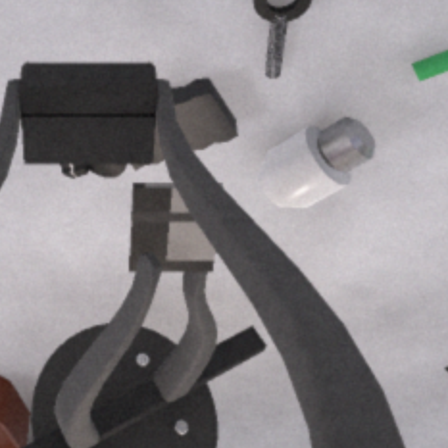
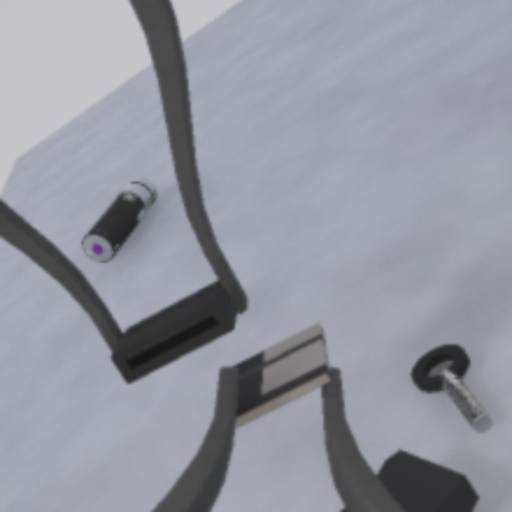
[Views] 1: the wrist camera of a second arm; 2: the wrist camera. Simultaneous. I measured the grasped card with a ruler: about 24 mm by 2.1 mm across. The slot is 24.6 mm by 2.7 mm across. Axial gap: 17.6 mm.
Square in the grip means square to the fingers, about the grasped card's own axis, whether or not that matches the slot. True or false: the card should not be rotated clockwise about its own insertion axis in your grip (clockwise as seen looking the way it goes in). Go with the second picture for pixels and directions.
False
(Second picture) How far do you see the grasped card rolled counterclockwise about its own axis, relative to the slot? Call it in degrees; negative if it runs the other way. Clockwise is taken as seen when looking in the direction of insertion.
0
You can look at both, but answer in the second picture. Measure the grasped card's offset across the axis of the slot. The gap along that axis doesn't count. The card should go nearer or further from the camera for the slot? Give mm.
Further, 9.6 mm.
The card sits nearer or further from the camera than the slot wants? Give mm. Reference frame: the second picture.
Nearer, 9.6 mm.
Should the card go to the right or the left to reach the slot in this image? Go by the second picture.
The left
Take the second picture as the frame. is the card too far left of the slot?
no
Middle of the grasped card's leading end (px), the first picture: (178, 185)
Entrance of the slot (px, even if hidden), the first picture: (88, 153)
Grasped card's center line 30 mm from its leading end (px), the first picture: (171, 264)
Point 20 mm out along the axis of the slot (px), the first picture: (88, 213)
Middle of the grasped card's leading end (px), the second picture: (273, 350)
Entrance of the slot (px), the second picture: (171, 342)
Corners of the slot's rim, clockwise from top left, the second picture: (125, 360), (213, 315), (218, 324), (131, 370)
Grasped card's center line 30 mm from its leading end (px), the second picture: (271, 401)
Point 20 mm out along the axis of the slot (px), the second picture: (160, 371)
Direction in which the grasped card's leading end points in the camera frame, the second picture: [0.00, -0.32, 0.95]
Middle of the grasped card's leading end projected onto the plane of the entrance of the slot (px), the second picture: (273, 326)
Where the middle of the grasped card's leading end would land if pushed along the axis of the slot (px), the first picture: (182, 132)
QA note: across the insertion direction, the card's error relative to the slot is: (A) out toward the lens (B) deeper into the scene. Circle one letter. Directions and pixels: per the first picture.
B
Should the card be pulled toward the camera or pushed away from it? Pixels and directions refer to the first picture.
pulled
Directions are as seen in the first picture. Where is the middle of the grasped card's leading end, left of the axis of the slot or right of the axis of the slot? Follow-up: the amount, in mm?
Right, 22.9 mm
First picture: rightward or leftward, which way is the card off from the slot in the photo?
rightward
